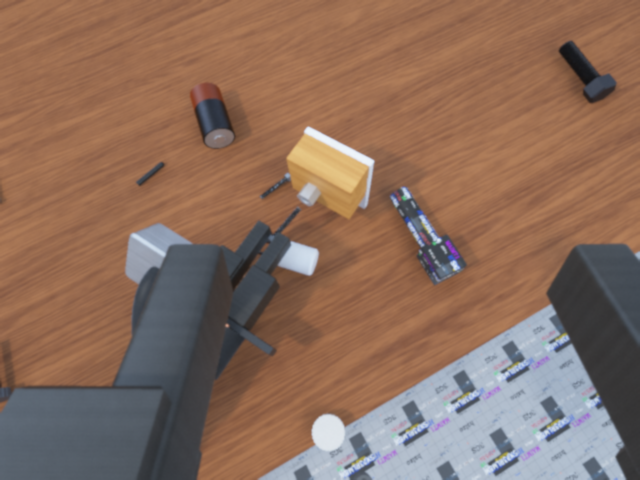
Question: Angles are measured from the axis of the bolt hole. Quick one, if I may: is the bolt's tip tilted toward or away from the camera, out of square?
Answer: Toward

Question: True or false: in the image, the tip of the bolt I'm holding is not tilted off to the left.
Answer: True

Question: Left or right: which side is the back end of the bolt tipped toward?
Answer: Left

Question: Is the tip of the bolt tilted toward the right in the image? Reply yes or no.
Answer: yes
